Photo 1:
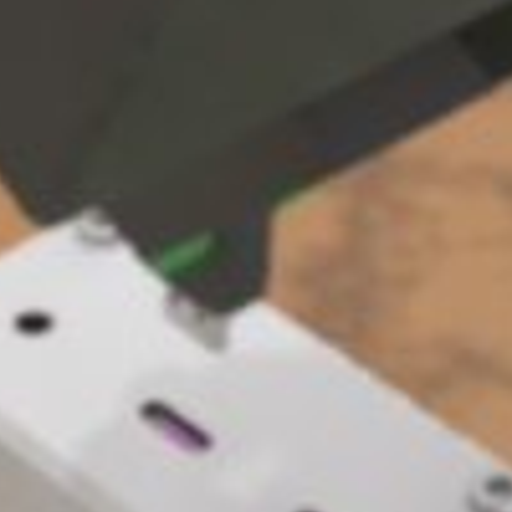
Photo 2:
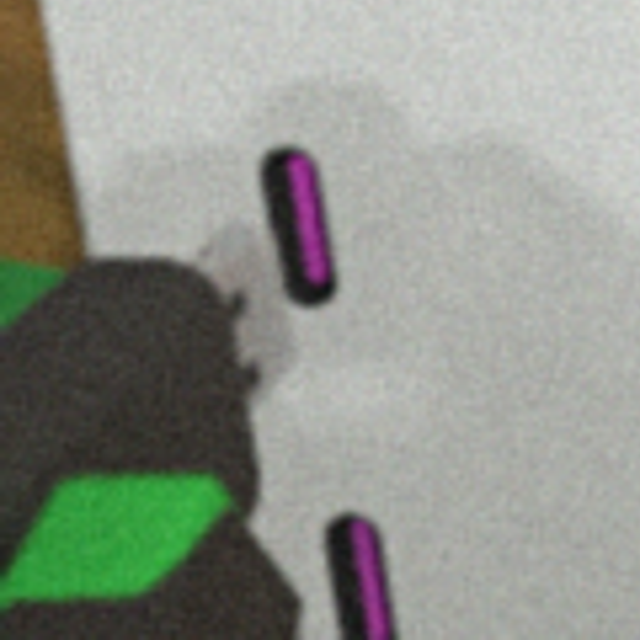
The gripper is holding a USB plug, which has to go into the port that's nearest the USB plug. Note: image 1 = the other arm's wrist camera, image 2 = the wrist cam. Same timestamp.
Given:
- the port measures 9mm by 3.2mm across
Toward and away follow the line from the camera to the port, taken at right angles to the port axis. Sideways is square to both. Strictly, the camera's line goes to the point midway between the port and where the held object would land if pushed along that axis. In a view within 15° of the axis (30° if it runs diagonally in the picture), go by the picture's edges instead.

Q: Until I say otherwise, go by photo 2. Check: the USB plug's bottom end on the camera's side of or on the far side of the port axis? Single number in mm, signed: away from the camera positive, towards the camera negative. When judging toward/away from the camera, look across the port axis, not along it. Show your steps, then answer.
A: Photo 2: tip at [261, 295], port at [298, 227]
Photo 1: tip at [195, 330], port at [175, 426]
Let g be the gap along the axis, d the offset away from photo 2's camera, and s the offset downward in photo 2
s ≈ 1.2 mm
In photo 2 it looks 2.9 mm out along the axis: 0.66 g + 0.75 d = 2.9
In photo 1 it looks 8.7 mm out along the axis: 0.76 g - 0.65 d - 0.09 s = 8.7
Solving: g = 8.5 mm, d = -3.6 mm
Answer: -3.6

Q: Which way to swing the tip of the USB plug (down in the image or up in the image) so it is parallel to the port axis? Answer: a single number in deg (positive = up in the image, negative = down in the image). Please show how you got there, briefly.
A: Tip at [261, 295]
10 mm back along its center line: [120, 438]
If it were straight, that would be at [119, 428]
The difference has a component of 8.1 px down in the image
At about 23.99 px/mm, that's 8.1 / 23.99 = 0.3 mm
Its rear end leans asin(0.3 / 10) = 2° that way, so its tip points up in the image
Answer: -2

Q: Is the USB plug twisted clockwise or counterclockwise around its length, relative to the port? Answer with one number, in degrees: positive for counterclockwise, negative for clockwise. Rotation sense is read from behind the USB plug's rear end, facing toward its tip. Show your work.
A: Across its tip, its midline runs from [246, 216] to [276, 373]
Matched to the port, that would run from [244, 216] to [278, 373]
So it's rolled about 1° clockwise
Answer: -1
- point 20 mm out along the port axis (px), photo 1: [179, 254]
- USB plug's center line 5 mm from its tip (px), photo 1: [198, 289]
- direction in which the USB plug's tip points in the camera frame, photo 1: [-0.09, 0.84, 0.53]
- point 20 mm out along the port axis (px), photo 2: [17, 483]
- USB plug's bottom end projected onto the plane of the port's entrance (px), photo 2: [364, 199]
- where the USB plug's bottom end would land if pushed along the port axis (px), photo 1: [193, 402]

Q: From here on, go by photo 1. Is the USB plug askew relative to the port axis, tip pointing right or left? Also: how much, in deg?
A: left, 2°
